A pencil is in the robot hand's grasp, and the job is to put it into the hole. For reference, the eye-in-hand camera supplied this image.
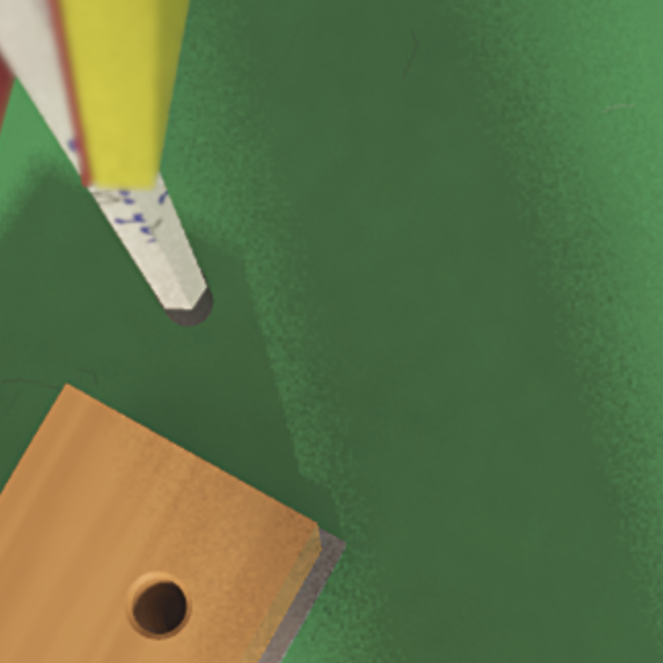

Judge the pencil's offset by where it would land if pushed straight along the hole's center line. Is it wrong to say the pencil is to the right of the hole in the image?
No

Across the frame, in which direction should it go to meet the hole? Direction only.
left

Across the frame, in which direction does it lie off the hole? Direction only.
right

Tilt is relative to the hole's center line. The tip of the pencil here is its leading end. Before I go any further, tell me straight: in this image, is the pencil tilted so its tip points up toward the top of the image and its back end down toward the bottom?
Yes

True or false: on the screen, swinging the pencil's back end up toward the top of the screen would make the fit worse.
False

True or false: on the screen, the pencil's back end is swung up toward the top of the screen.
False

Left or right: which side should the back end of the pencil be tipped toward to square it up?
Left

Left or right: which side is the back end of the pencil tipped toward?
Right

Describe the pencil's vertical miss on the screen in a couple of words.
Too far up

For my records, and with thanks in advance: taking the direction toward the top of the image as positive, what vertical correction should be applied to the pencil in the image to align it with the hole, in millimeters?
-42.5 mm
